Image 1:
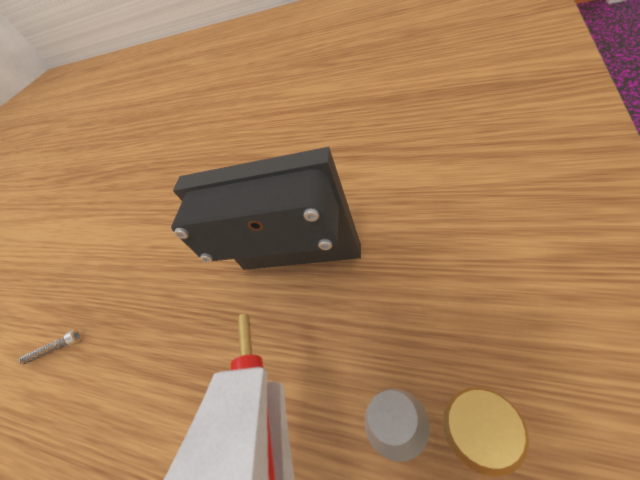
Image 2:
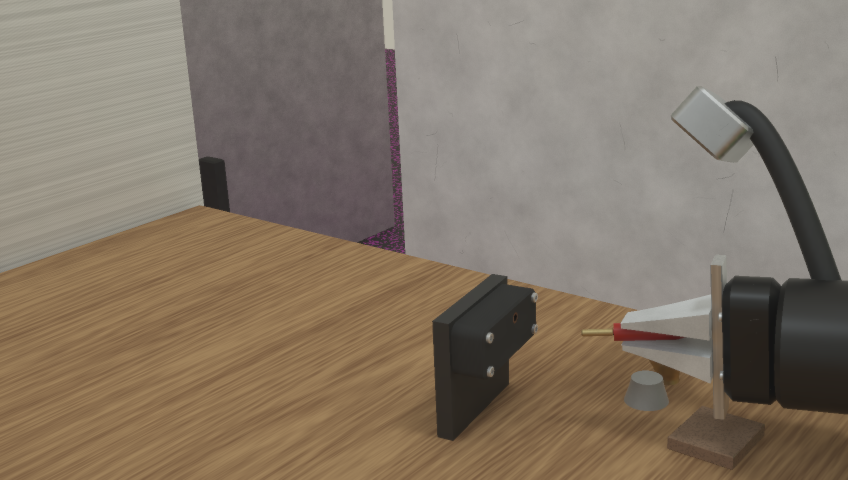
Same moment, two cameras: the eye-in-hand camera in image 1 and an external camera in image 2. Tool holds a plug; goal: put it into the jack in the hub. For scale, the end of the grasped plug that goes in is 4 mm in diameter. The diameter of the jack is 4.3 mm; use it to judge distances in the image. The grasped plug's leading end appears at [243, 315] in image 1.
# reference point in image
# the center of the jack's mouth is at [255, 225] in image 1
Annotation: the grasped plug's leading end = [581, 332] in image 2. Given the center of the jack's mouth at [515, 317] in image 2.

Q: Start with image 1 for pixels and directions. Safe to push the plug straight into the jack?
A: No. Swing the plug's tail end 14 degrees left and 14 degrees away from the camera, pivoting on its leading end. Move the plug 3.4 mm left and 1.5 mm towards the camera. Then guide it straight in.
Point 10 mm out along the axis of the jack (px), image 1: [250, 244]
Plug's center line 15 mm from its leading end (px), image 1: [246, 353]
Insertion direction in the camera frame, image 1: [0.07, -0.80, 0.59]
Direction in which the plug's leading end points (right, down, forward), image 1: [-0.22, -0.68, 0.70]
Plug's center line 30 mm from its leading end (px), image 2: [635, 331]
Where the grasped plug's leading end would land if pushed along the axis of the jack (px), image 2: [516, 321]
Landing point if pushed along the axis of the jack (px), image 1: [262, 229]
